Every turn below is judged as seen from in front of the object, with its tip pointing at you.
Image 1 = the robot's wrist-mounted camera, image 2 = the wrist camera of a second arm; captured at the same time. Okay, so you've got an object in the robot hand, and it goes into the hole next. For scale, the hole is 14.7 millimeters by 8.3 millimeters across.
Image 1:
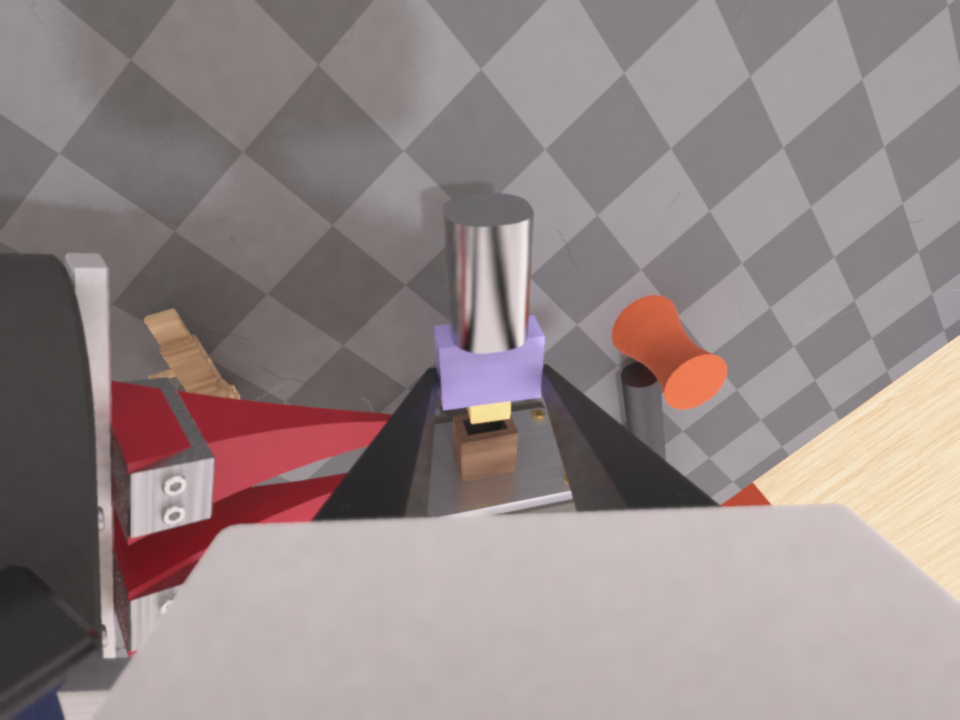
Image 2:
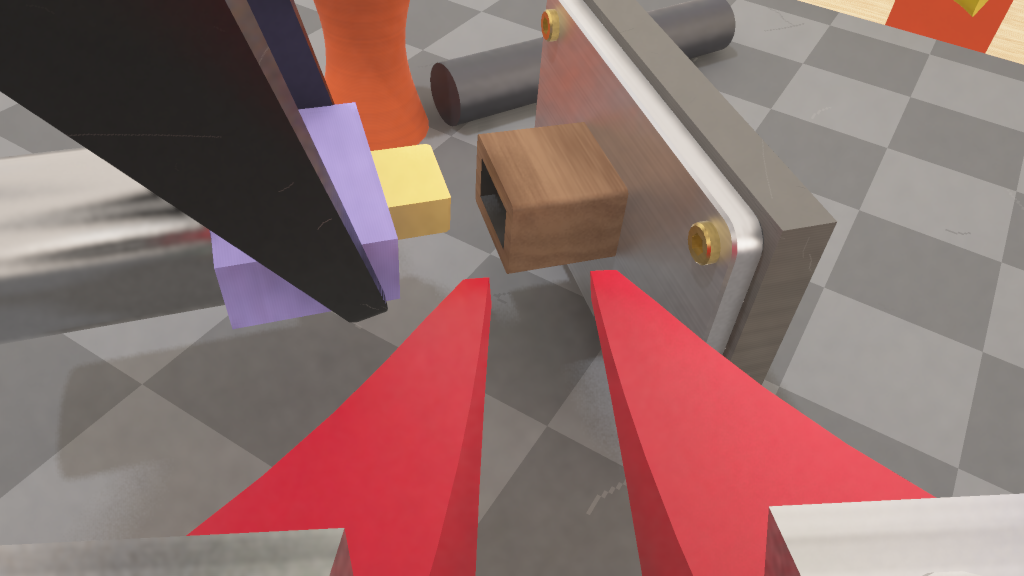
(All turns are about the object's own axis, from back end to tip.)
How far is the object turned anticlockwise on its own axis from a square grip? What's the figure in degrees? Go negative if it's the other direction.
-9

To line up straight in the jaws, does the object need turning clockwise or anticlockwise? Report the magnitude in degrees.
9° anticlockwise
